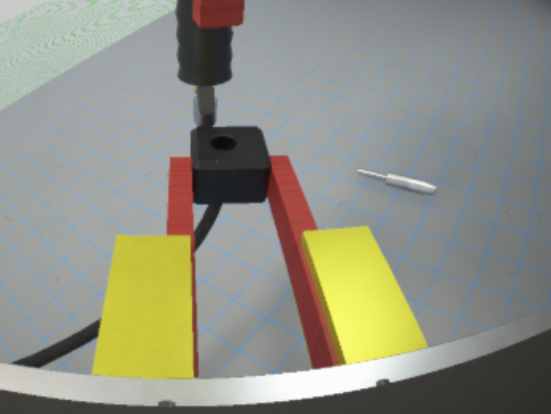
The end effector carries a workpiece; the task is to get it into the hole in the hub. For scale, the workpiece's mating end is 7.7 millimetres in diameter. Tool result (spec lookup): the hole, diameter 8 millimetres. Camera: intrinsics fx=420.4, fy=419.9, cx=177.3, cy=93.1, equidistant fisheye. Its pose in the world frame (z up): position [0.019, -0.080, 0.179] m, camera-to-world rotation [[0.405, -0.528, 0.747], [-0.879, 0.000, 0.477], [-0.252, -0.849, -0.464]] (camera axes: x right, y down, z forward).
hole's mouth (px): (223, 142)
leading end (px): (205, 123)
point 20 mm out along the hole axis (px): (226, 84)
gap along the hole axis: 0.8 mm
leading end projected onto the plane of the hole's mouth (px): (205, 125)
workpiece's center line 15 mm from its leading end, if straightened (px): (206, 82)
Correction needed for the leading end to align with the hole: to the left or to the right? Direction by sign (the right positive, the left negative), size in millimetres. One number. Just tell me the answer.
6.1
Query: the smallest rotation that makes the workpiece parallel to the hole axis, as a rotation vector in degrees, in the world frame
[2, -2, -1]
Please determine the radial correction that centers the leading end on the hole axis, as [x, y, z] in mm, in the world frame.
[-6.6, -8.6, -1.3]
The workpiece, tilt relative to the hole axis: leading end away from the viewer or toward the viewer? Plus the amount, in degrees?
3° toward
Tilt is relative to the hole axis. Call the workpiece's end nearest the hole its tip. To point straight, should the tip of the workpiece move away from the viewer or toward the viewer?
away
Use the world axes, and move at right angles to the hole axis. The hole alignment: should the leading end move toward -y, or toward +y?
-y
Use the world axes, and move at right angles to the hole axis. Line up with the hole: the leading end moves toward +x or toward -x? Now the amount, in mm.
6.6 mm -x
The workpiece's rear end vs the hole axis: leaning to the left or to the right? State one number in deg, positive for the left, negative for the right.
2
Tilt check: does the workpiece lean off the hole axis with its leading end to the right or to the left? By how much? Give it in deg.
2° right
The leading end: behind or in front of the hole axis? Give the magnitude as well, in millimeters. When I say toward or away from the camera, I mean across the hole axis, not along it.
9.1 mm behind
